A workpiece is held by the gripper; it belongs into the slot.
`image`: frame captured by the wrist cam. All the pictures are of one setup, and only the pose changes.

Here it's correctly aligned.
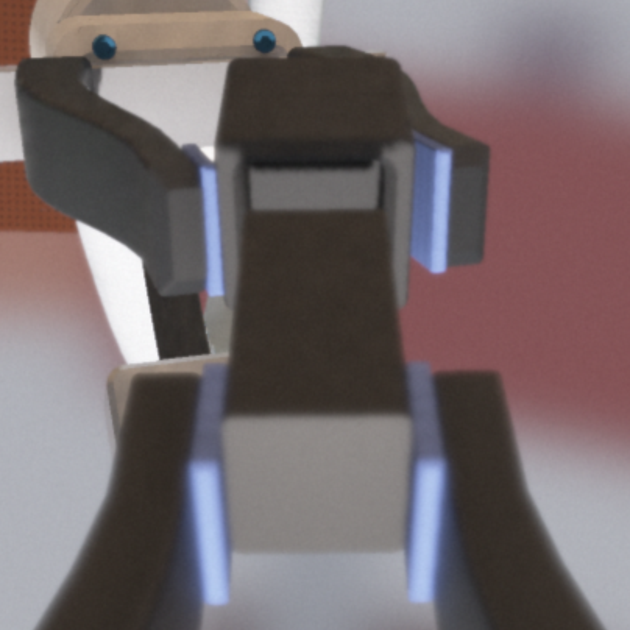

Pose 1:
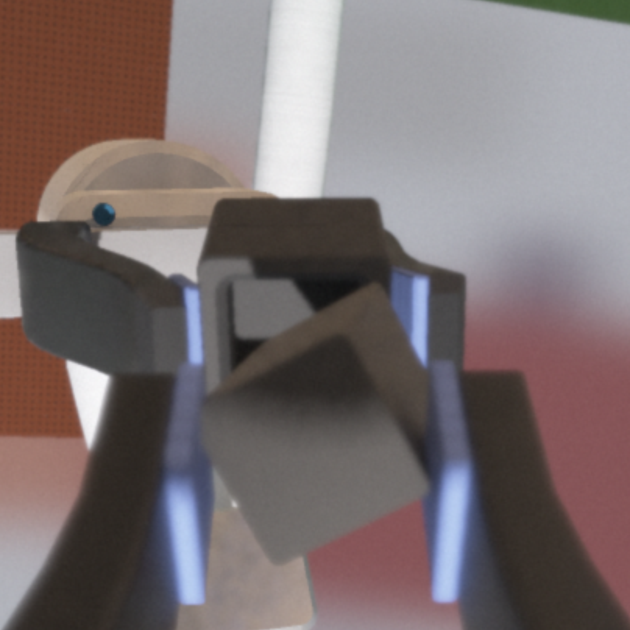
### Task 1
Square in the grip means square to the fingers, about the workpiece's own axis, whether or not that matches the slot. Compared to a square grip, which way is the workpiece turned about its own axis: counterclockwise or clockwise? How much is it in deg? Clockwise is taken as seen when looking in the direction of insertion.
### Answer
Counterclockwise, 28.6°

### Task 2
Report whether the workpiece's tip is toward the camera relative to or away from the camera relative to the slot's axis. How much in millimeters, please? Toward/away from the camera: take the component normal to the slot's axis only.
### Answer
Away, 0.4 mm

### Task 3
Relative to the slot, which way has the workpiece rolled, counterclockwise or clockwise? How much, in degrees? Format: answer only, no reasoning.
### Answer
Counterclockwise, 29.5°
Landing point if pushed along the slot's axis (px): (349, 349)
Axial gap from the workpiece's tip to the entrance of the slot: 6.9 mm

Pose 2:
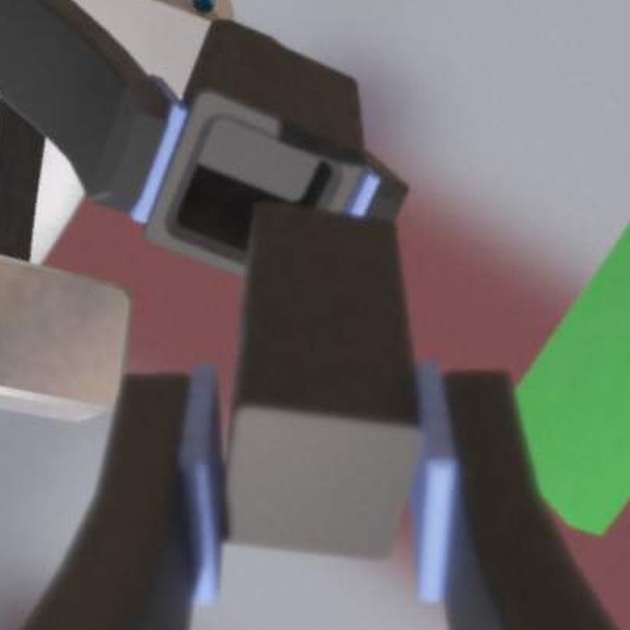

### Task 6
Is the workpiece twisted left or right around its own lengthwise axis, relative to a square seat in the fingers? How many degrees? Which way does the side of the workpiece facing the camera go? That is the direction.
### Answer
Right, 9.6°

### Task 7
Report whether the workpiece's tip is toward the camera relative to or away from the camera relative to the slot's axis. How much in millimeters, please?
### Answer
Toward, 3.4 mm

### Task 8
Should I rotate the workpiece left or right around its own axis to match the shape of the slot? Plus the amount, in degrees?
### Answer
Right, 15.2°
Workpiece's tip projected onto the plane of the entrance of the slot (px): (314, 180)
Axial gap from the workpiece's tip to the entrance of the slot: 24.9 mm

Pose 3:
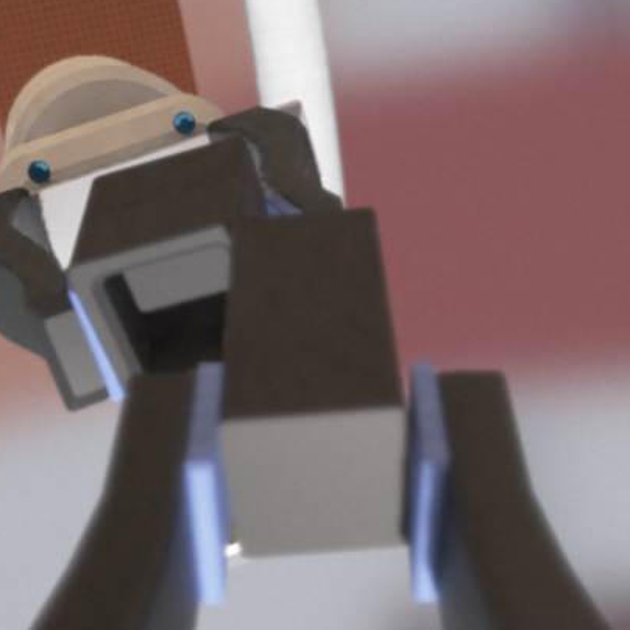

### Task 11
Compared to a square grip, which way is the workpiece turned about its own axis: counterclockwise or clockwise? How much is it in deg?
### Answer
Counterclockwise, 4.0°

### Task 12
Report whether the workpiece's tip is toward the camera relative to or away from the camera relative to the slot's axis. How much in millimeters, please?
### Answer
Toward, 14.7 mm

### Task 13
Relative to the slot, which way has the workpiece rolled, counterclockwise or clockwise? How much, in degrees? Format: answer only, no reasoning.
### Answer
Clockwise, 11.4°
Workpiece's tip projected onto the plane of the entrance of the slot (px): (305, 229)
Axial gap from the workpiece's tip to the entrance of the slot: 12.2 mm
